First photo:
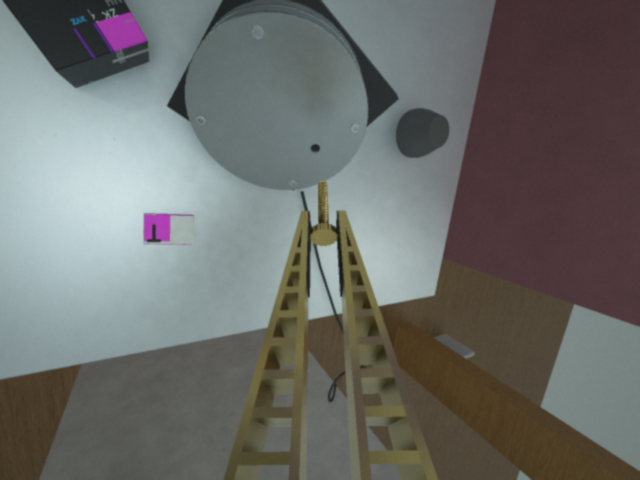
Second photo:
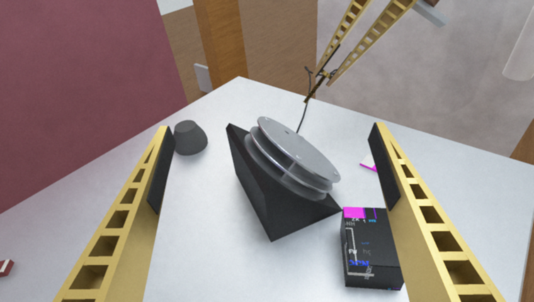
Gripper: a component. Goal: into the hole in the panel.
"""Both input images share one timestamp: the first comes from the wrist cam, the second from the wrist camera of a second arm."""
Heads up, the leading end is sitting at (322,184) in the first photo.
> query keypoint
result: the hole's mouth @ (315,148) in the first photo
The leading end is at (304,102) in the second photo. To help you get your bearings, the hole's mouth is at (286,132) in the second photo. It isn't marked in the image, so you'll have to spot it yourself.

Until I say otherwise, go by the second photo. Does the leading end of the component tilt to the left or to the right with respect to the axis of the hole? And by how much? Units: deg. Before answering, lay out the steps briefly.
Leading end at (304,102)
30 mm back along its center line: (321,81)
If it were straight, that would be at (320,80)
The difference has a component of 0.2 px to the right
At about 0.9 px/mm, that's 0.2 / 0.9 = 0.2 mm
Its rear end leans asin(0.2 / 30) = 0° that way
So: 0°
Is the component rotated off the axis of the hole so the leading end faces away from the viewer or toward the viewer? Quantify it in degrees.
0°
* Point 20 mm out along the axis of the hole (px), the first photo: (315,166)
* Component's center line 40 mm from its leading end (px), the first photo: (323,236)
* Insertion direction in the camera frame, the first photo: [-0.02, -0.78, 0.63]
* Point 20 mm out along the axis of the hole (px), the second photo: (297,118)
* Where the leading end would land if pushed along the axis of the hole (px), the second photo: (283,130)
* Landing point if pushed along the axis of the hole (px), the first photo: (321,146)
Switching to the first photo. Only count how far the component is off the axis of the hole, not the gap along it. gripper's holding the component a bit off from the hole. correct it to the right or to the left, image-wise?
to the left
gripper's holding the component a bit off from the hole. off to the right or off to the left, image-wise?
to the right
